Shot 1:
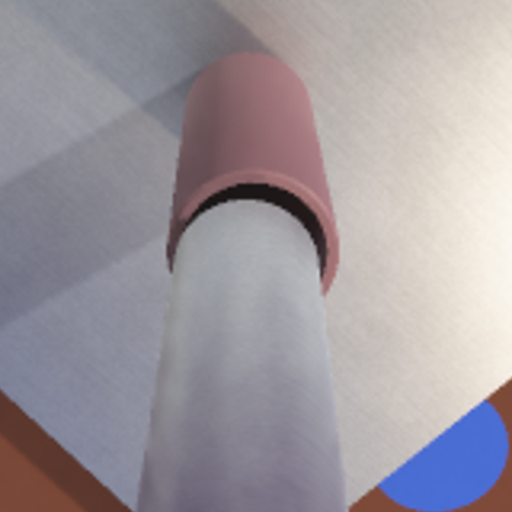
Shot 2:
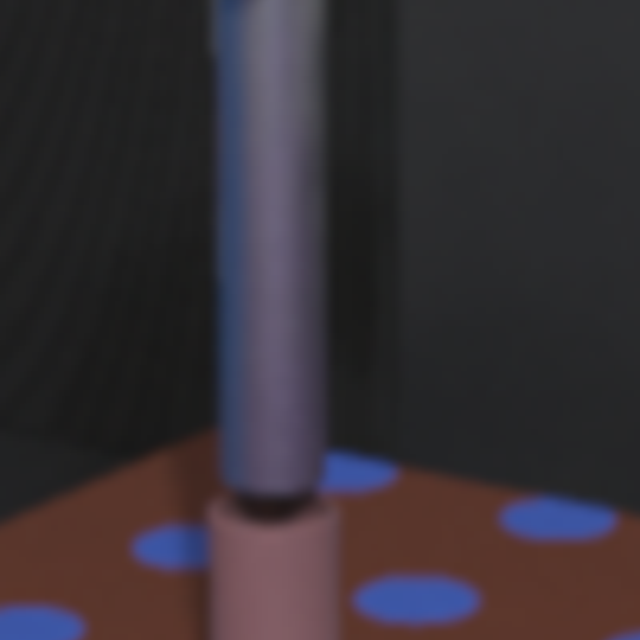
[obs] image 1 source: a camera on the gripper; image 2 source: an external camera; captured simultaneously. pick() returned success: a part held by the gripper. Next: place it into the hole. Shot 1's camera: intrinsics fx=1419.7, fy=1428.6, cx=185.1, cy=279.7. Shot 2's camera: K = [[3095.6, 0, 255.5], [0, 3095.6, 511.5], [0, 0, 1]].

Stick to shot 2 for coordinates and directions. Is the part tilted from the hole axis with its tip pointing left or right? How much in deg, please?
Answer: 0°
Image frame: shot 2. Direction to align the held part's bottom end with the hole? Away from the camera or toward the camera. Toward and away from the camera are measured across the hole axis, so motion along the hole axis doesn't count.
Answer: Toward
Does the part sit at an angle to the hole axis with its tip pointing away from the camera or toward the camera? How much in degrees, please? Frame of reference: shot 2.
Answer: Toward, 1°
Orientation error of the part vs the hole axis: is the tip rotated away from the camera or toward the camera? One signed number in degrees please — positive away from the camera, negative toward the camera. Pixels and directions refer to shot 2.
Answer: -1
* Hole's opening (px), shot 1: (253, 254)
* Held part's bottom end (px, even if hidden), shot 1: (246, 263)
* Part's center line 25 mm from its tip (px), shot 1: (244, 355)
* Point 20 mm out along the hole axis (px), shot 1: (255, 323)
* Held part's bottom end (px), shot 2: (275, 487)
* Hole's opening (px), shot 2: (272, 508)
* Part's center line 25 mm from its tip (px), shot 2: (273, 327)
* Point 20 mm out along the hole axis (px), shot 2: (270, 381)
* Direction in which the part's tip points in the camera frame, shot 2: [0.01, 0.94, 0.33]
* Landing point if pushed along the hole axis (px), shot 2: (275, 506)
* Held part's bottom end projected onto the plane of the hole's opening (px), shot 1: (245, 253)
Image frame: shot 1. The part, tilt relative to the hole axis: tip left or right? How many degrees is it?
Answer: Right, 1°
